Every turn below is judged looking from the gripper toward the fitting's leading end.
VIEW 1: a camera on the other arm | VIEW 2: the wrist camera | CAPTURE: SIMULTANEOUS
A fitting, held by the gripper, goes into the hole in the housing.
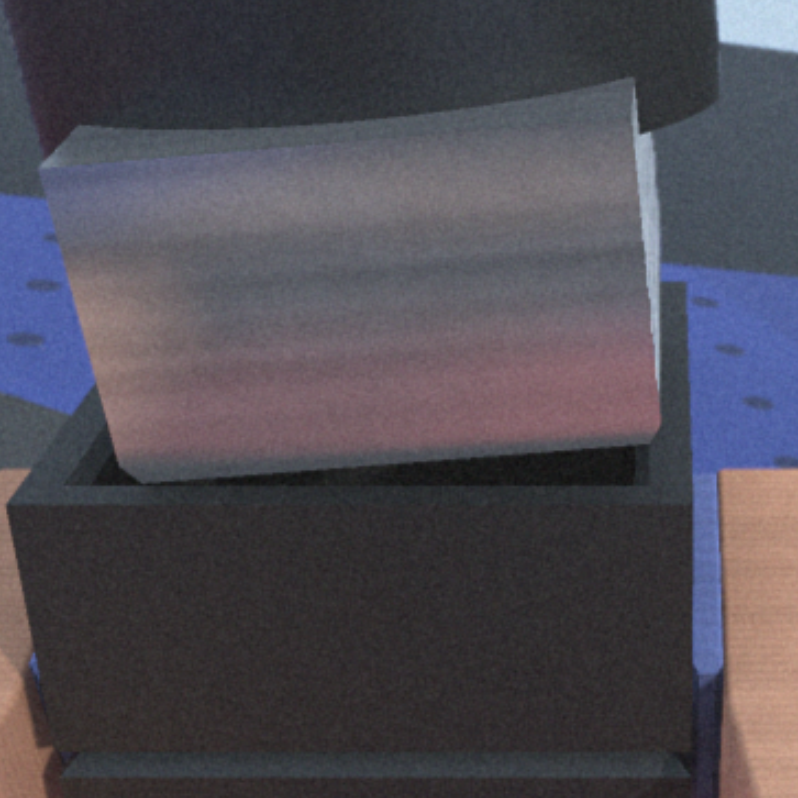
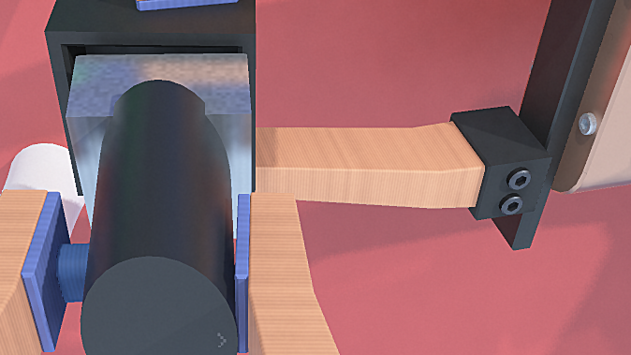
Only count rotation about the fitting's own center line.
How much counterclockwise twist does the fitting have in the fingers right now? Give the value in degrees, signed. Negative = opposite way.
0
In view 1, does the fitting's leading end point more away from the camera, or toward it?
away
